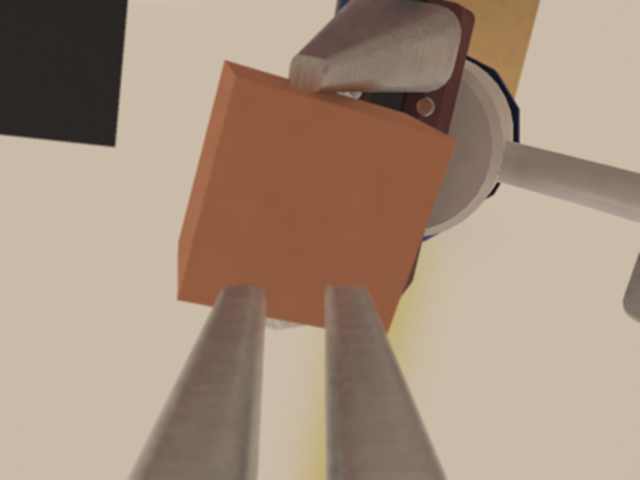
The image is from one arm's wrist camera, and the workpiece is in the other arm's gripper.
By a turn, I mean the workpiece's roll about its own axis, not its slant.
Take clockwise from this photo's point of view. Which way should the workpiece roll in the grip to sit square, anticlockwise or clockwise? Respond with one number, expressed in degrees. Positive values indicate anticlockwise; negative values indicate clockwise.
7

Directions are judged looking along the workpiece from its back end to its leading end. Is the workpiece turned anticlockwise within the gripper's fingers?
Yes
